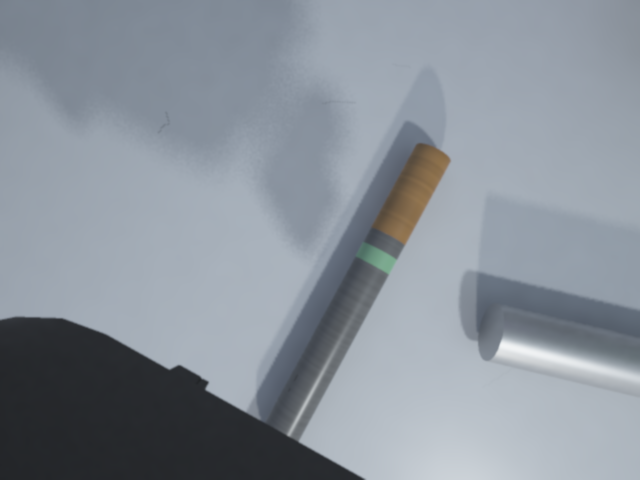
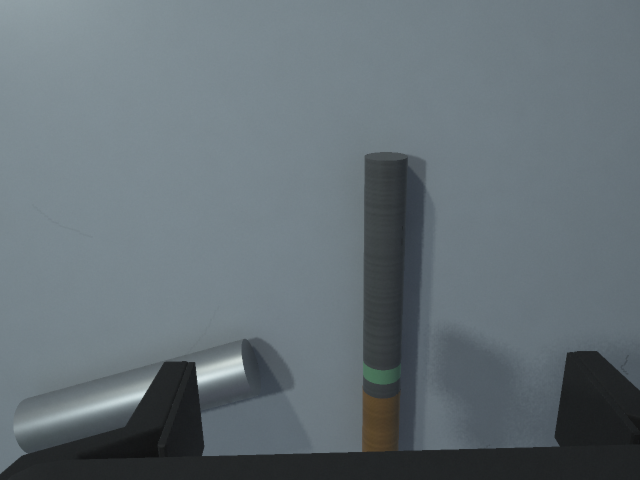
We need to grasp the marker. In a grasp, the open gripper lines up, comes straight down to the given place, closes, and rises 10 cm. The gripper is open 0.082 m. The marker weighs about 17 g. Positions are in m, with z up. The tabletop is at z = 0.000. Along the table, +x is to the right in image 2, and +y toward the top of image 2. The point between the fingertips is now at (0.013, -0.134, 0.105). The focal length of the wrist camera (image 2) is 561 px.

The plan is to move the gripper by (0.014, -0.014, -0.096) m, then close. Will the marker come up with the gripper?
Yes

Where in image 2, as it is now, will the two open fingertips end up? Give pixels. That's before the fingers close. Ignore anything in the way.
(281, 285) and (487, 280)

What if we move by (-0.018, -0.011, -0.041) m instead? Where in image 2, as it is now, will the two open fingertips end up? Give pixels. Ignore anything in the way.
(168, 352) and (439, 345)

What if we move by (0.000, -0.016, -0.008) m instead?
(210, 438) and (537, 429)

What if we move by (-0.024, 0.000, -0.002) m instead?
(96, 401) and (453, 392)

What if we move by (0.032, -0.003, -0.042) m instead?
(332, 326) and (603, 319)

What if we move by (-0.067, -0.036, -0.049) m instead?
(31, 407) and (281, 400)

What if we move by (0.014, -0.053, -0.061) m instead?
(279, 423) and (505, 417)
